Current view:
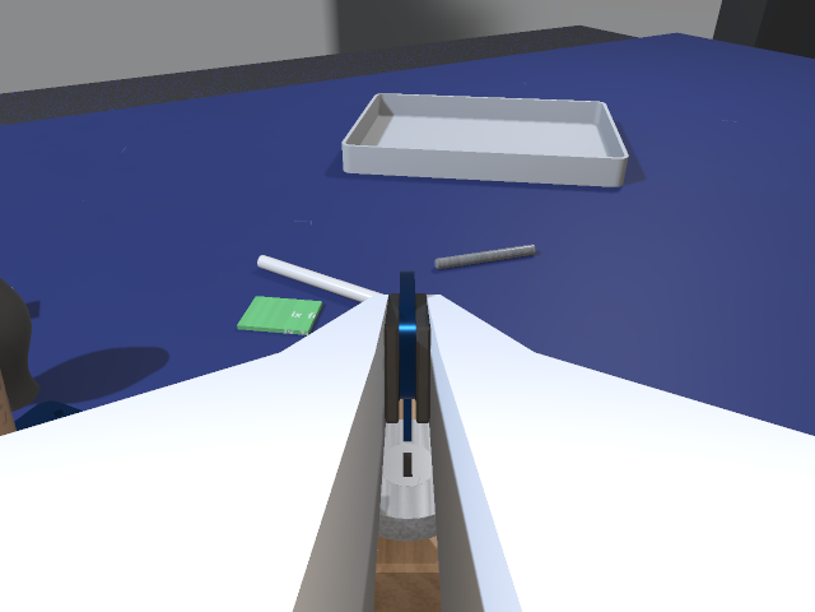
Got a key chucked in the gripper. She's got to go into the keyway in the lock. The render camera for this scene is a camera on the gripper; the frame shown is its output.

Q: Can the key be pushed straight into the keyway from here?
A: Yes. It's lined up and straight, so push it straight in.

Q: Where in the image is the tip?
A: (407, 438)

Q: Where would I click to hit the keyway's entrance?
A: (407, 464)

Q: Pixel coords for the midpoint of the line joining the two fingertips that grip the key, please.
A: (407, 332)

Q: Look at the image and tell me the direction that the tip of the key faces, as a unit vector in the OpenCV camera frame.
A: [0.00, 0.84, 0.55]

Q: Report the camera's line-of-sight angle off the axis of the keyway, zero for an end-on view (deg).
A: 43

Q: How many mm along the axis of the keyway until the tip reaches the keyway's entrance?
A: 9 mm

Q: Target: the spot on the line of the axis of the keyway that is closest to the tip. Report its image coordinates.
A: (407, 438)

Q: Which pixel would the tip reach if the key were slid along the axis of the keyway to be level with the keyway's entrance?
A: (407, 464)

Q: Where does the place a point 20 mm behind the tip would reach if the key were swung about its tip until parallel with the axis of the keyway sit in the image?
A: (407, 371)
